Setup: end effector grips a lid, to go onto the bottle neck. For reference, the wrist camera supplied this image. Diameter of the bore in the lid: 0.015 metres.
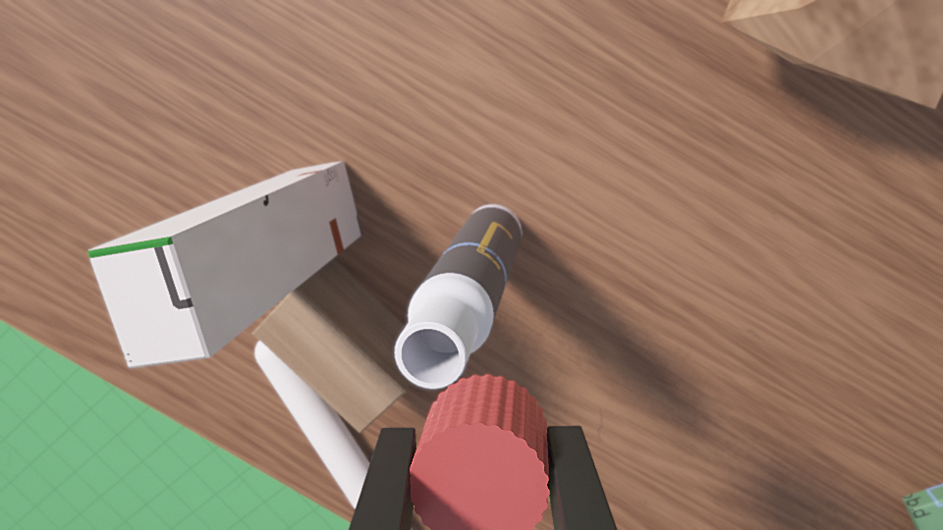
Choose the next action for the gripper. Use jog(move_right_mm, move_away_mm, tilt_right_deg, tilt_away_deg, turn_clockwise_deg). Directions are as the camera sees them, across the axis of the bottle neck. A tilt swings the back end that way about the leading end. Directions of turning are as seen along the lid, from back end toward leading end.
jog(-14.0, -4.0, -2, 5, 0)
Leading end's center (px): (486, 431)
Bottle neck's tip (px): (430, 356)
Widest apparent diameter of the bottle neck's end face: 73 px
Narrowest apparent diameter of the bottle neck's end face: 65 px
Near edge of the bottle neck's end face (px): (441, 325)
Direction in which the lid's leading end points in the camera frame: [0.08, -0.23, 0.97]
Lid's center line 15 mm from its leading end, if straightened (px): (473, 483)
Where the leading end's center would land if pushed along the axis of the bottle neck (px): (494, 401)
